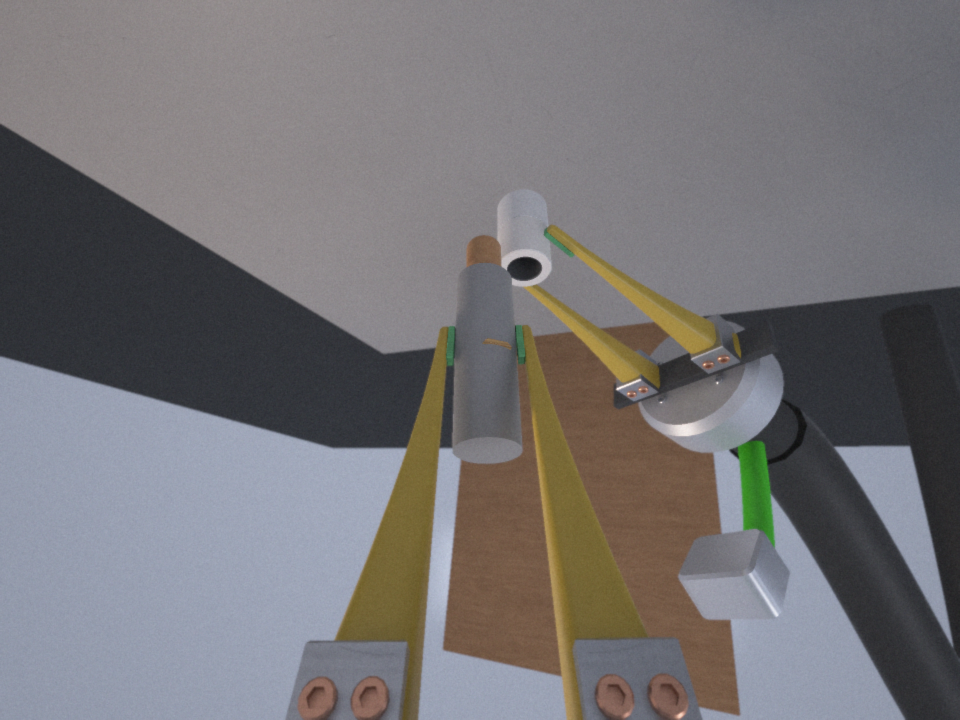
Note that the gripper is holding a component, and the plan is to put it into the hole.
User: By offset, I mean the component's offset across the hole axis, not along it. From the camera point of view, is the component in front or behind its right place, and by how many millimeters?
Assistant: In front, 14.5 mm

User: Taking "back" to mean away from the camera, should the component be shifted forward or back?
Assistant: back

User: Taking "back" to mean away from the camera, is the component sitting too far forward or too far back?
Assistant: too far forward

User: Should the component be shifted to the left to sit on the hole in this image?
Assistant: No

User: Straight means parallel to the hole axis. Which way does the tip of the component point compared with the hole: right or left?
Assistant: Left

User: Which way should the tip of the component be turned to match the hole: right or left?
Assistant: Right

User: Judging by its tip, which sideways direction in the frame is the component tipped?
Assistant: Left
